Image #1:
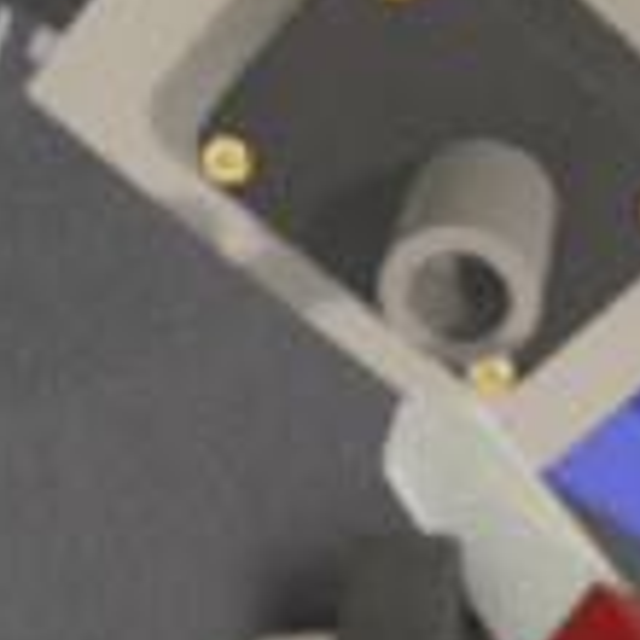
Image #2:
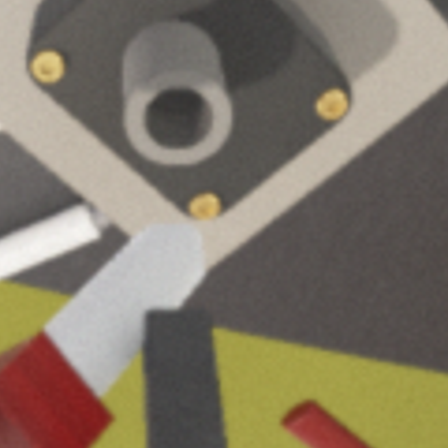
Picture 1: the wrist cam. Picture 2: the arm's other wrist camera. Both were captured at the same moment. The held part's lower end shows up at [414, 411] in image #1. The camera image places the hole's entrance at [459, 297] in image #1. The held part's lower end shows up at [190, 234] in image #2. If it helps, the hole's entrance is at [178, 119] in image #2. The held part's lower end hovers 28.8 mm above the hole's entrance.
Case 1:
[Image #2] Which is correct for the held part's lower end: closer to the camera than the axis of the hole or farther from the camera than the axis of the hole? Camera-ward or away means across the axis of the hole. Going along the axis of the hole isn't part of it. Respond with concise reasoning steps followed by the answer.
Image #2: tip at [190, 234], hole at [178, 119]
Image #1: tip at [414, 411], hole at [459, 297]
Let g be the gap along the axis, d the offset away from image #2's camera, and s the offset to the right in image #2
s ≈ -0.5 mm
In image #2 it looks 17.6 mm out along the axis: 0.47 g + 0.88 d = 17.6
In image #1 it looks 11.8 mm out along the axis: 0.54 g - 0.76 d + 0.36 s = 11.8
Solving: g = 28.7 mm, d = 4.7 mm
Final answer: farther

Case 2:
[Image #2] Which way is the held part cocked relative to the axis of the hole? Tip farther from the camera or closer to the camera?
farther

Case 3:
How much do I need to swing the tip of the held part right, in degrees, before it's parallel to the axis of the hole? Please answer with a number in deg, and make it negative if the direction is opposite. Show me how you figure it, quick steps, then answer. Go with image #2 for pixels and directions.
Tip at [190, 234]
30 mm back along its center line: [87, 346]
If it were straight, that would be at [206, 368]
The difference has a component of 116.4 px left
At about 7.79 px/mm, that's 116.4 / 7.79 = 14.9 mm
Its rear end leans asin(14.9 / 30) = 30° that way, so its tip points right
Final answer: -30
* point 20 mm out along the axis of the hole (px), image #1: [433, 398]
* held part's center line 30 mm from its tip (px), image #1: [547, 596]
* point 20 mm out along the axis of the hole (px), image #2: [186, 178]
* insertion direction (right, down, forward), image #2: [-0.02, -0.52, 0.85]
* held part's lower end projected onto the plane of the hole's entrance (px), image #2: [178, 142]
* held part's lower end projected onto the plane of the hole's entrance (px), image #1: [453, 262]
